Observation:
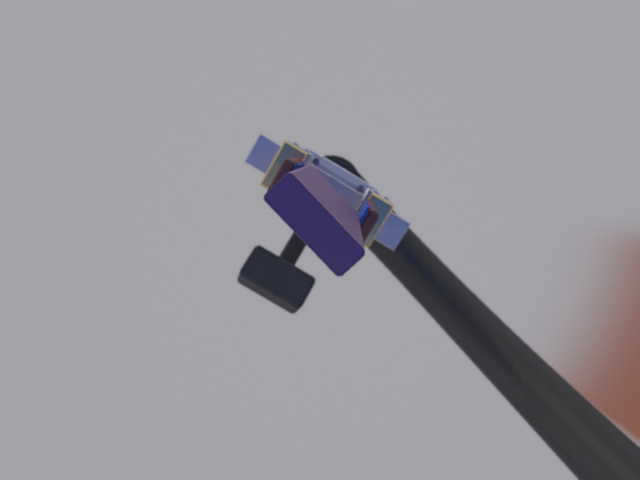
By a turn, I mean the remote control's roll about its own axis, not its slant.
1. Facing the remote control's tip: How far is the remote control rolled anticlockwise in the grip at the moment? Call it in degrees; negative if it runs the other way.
-16

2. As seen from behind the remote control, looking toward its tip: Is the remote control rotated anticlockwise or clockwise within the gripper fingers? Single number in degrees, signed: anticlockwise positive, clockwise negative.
16

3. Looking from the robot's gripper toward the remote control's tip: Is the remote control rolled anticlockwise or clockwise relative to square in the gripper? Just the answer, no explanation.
Anticlockwise
